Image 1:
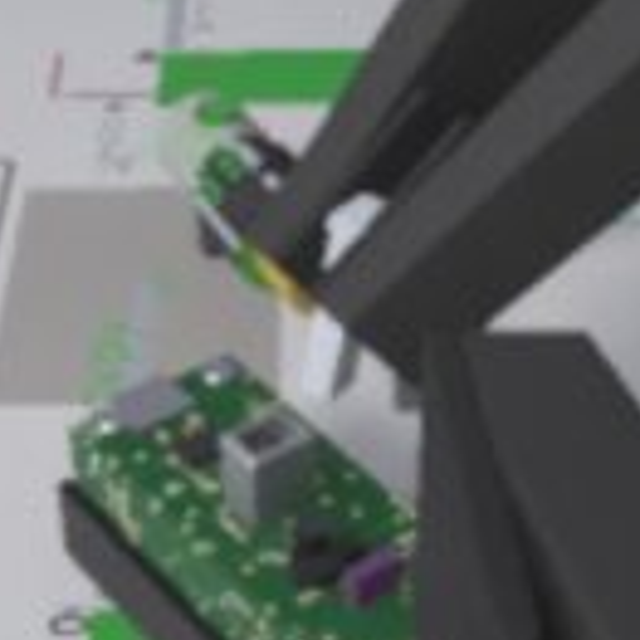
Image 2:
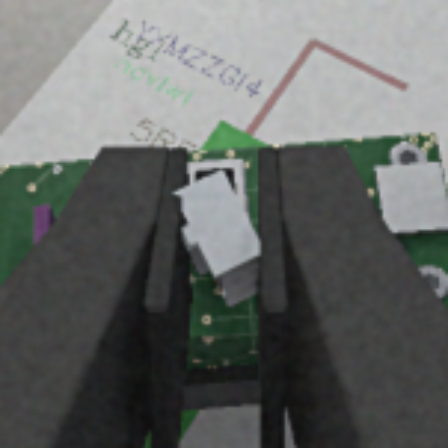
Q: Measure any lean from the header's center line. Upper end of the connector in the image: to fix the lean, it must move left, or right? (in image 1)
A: left

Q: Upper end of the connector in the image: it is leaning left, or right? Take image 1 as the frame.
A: right

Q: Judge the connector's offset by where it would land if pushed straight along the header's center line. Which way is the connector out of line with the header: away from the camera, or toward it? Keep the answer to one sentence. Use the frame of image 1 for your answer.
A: It is out of line away from the camera.

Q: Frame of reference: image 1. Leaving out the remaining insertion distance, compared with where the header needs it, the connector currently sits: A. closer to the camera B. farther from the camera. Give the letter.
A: B

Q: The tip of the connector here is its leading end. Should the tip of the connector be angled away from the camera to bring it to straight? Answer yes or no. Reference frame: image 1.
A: yes

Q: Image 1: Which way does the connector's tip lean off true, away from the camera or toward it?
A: Toward

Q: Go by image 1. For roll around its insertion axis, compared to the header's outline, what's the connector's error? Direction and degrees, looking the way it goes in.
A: Counterclockwise 22°

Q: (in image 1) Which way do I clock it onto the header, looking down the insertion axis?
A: Clockwise

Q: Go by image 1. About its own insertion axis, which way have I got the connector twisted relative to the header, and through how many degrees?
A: Counterclockwise, through 22 degrees.

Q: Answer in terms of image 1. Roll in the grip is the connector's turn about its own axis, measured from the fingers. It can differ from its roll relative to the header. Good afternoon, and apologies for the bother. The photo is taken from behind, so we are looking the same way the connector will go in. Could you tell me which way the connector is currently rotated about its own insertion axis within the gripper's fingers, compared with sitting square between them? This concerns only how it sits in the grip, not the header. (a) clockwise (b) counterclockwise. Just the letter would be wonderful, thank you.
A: b

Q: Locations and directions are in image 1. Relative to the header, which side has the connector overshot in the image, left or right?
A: Right

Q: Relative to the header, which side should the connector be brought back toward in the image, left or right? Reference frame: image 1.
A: Left
